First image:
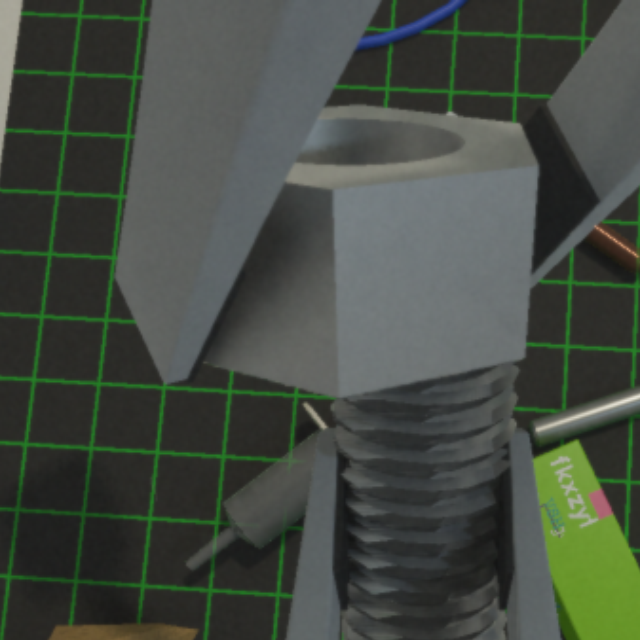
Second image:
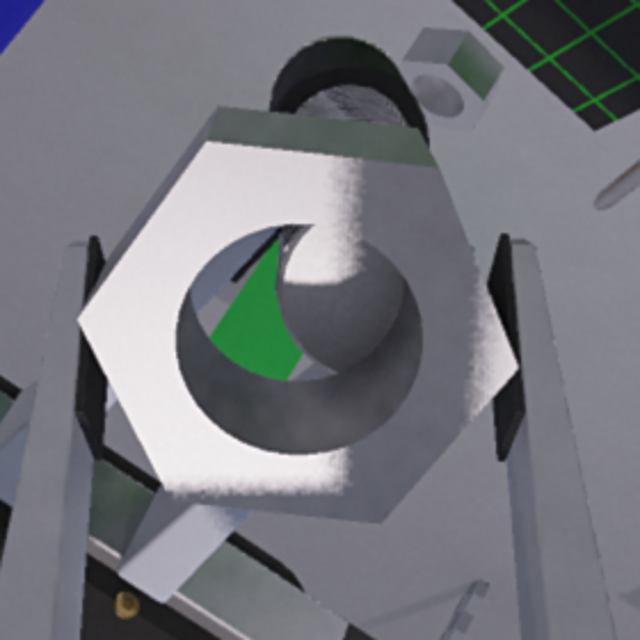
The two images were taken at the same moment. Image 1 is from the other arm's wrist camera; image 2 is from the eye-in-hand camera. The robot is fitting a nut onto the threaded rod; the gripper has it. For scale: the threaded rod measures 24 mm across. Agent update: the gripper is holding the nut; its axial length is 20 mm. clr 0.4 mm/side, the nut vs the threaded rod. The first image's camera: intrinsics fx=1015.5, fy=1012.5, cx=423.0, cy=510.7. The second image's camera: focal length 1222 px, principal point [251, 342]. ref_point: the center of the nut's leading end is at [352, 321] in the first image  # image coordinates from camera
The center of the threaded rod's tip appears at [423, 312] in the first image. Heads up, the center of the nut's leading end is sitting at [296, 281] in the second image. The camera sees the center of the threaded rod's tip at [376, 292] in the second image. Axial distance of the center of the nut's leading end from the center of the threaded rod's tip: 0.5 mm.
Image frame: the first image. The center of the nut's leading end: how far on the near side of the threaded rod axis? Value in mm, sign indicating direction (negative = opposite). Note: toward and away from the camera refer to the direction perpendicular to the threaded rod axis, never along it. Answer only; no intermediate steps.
4.1
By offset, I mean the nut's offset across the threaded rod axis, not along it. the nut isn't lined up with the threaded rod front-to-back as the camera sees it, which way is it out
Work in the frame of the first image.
forward, toward the camera
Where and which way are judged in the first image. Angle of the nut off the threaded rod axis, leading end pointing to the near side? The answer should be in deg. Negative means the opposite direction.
0
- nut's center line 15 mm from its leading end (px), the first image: [349, 191]
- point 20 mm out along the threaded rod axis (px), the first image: [423, 140]
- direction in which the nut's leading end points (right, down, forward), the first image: [-0.02, 0.86, 0.51]
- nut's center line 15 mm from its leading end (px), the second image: [298, 325]
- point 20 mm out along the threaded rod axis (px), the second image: [388, 352]
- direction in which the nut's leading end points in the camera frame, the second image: [0.03, -0.35, 0.94]
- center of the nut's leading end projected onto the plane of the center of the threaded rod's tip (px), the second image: [296, 280]
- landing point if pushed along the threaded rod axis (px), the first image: [352, 325]
